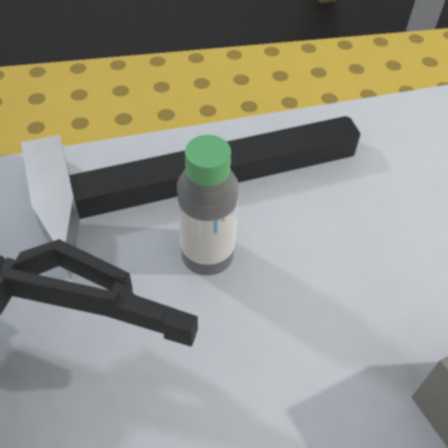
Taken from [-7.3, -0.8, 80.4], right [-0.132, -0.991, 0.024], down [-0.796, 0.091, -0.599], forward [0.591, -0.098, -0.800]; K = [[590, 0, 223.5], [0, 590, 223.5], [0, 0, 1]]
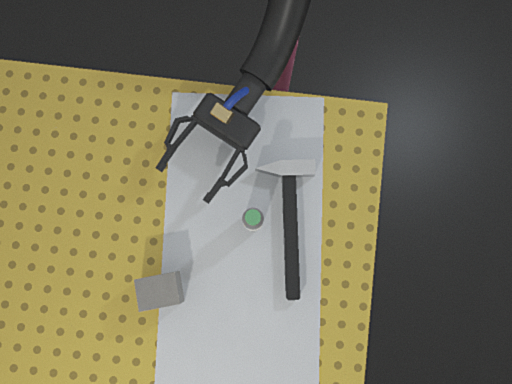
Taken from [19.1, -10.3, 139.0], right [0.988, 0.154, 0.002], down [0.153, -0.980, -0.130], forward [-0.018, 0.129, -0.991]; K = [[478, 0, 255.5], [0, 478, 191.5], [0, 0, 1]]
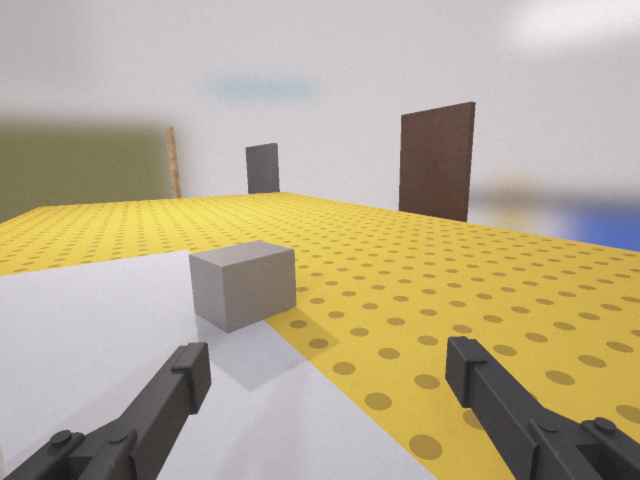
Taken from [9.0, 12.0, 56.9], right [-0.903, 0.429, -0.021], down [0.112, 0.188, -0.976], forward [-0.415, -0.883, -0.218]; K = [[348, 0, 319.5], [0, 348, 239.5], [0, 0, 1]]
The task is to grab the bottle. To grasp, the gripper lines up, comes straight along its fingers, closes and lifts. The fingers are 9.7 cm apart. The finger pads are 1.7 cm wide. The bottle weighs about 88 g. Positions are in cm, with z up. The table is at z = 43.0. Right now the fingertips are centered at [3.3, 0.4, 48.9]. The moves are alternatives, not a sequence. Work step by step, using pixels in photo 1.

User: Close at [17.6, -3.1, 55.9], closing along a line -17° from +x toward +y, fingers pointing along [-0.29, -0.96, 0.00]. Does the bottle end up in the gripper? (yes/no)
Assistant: Open fingertips: [180, 194] and [212, 78]
Their height above the table: 12.9 cm
Way in: clear.
Between the pads: nothing. They close 0.9 cm to the side of it.
Answer: no

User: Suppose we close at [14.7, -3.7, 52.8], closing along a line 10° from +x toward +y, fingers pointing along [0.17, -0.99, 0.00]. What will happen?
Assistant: Open fingertips: [191, 145] and [237, 267]
Their height above the table: 9.8 cm
Way in: clear.
The fingers overlap it by 0.9 cm from their tips.
They only catch its edge, so the first finger pushes it aside.
Answer: A finger catches its edge, and pushes it aside.

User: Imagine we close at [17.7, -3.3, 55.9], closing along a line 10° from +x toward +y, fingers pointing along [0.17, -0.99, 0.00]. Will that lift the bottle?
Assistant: Open fingertips: [180, 77] and [225, 190]
Their height above the table: 12.9 cm
Way in: clear.
Between the pads: nothing. They close 0.9 cm to the side of it.
Answer: No
